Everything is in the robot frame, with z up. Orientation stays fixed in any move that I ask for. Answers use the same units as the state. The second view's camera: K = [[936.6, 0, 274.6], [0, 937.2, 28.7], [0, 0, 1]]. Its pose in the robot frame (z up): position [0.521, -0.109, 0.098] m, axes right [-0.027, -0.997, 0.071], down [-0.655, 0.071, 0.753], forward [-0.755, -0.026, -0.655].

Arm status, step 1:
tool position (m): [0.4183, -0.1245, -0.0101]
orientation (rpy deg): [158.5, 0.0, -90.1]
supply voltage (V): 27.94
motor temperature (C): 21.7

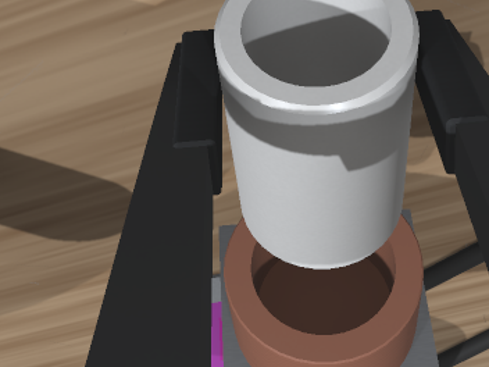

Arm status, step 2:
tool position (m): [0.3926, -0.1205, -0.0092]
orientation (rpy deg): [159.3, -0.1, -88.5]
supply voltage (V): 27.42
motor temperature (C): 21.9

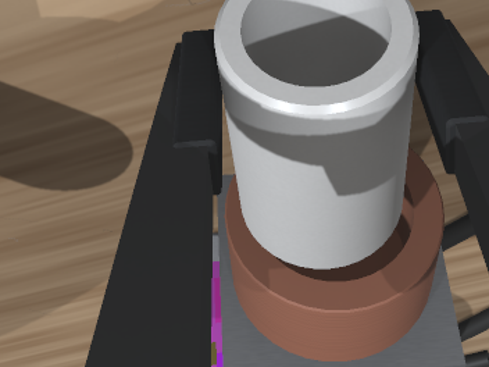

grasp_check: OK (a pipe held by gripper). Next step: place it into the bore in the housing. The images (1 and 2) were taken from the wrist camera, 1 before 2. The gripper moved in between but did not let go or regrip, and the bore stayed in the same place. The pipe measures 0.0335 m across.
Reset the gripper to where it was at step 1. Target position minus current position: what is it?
[0.0257, -0.0040, -0.0009]

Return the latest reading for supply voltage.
27.42 V
